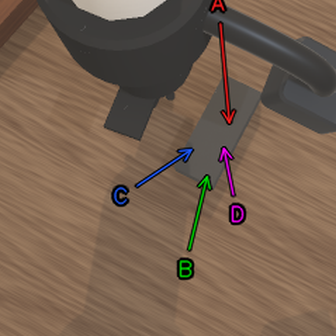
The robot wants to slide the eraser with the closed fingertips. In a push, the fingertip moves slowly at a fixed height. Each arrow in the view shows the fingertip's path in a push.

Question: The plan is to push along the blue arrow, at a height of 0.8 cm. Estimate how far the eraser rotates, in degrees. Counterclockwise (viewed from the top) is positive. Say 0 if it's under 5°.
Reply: 16
